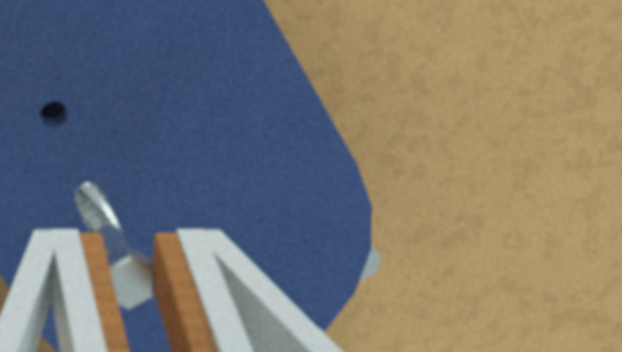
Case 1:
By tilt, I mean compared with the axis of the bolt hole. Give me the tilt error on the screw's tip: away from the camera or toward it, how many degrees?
Away from the camera, 2°
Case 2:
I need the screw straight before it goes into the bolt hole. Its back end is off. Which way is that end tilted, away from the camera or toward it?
Toward the camera.
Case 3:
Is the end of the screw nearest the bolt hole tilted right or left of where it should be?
left
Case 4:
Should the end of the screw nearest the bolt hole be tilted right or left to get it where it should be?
right
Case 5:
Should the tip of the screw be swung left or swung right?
It should be swung right.
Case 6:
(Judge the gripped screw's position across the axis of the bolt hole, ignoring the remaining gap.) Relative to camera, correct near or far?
Far
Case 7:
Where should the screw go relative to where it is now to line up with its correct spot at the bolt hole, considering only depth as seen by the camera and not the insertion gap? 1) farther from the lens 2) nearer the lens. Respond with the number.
1
